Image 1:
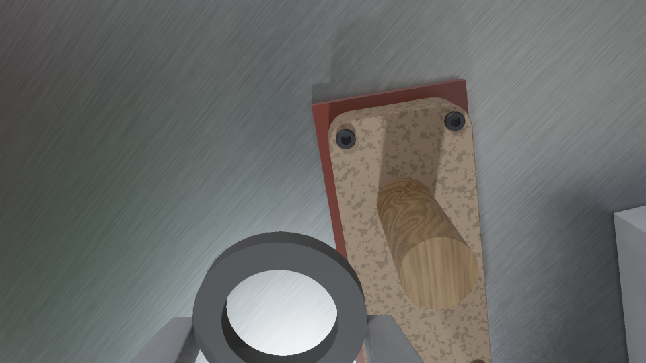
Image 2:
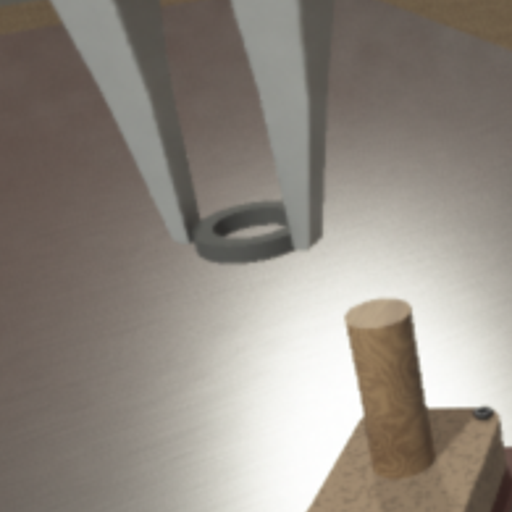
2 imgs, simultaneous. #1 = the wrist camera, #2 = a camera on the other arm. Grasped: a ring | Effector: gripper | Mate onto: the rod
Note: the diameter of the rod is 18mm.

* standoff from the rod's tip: 18.4 mm
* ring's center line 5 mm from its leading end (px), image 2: (253,223)
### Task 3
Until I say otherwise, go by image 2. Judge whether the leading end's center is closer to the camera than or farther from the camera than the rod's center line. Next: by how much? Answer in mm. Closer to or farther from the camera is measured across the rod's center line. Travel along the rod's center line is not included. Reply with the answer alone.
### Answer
farther, 20.7 mm
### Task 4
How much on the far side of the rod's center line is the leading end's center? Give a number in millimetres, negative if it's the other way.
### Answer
20.7
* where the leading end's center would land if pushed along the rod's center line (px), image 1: (288,264)
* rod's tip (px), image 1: (439,273)
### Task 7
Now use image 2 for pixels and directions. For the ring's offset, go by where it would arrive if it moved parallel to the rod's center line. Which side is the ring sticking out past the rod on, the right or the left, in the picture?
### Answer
left
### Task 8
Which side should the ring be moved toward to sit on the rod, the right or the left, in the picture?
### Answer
right
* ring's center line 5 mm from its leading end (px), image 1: (280,322)
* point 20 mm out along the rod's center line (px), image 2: (366,245)
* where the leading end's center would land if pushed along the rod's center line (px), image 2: (270,300)
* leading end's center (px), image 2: (256,240)
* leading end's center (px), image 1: (282,307)
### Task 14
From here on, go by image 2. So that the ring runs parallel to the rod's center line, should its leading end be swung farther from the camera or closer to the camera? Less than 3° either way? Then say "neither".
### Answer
neither
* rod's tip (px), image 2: (377,312)
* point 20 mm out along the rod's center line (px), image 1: (463,322)
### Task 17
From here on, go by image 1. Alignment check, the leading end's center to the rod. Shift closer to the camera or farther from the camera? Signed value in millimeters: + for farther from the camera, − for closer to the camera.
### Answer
8.9
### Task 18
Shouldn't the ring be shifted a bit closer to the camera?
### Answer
No
